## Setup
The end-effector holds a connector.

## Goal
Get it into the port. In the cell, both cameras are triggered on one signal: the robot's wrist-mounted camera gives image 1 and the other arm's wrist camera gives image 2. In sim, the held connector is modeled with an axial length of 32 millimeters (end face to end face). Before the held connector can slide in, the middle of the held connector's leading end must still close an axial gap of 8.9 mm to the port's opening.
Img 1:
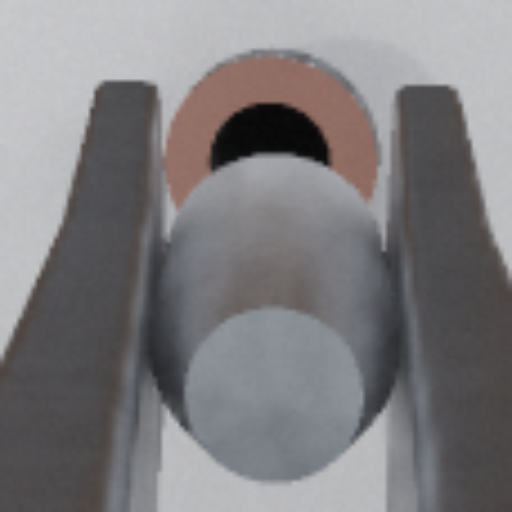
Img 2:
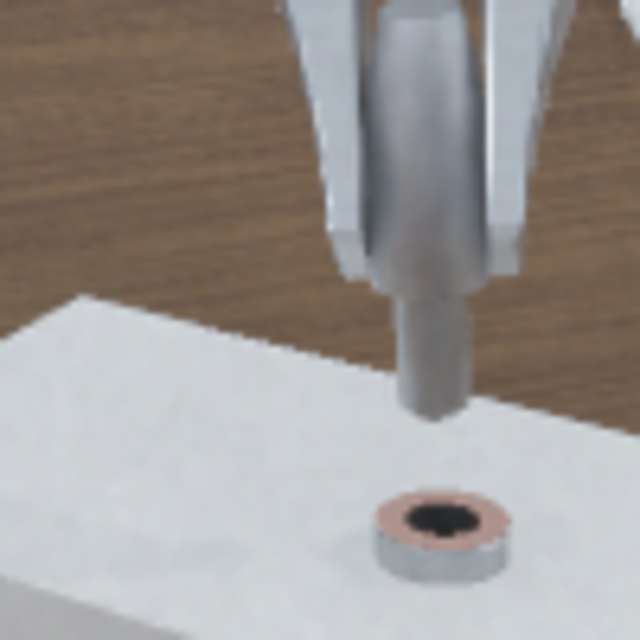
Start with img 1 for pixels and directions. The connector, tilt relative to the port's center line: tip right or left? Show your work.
Tip at x=275, y=211
30 mm back along its center line: x=273, y=381
If it were straight, that would be at x=214, y=382
The difference has a component of 59.3 px right
At about 29.91 px/mm, that's 59.3 / 29.91 = 2.0 mm
Its back end leans asin(2.0 / 30) = 4° that way, so its tip points left
=> left
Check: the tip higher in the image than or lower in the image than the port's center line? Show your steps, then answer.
Tip at x=275, y=211, port at x=270, y=162
Gap along the axis ≈ 8.9 mm
Pushed straight in, it lands at x=288, y=176
Its miss has a component of 14.0 px down in the image
Scale that way ≈ 20.32 px/mm
Offset = 14.0 / 20.32 = 0.7 mm
=> lower
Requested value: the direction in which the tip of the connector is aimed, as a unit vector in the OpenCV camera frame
[0.07, -0.07, 1.00]
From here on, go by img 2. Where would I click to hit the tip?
x=435, y=410
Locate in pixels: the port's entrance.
x=442, y=519
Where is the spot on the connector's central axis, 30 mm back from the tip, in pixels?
x=421, y=33
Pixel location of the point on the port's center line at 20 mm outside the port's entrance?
x=452, y=280
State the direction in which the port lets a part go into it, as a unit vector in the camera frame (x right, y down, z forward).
[0.04, 0.90, 0.43]
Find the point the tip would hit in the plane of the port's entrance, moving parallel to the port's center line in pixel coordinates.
x=431, y=515
